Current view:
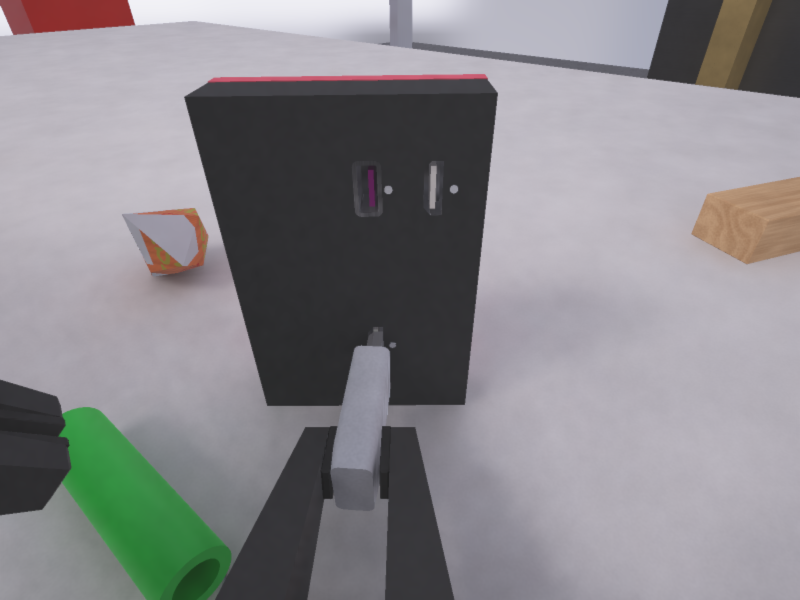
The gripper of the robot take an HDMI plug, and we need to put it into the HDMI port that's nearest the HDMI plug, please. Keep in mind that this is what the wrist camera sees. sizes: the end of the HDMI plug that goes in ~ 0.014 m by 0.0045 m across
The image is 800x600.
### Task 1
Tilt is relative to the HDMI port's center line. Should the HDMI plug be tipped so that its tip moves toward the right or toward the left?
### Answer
Its tip should move toward the left.
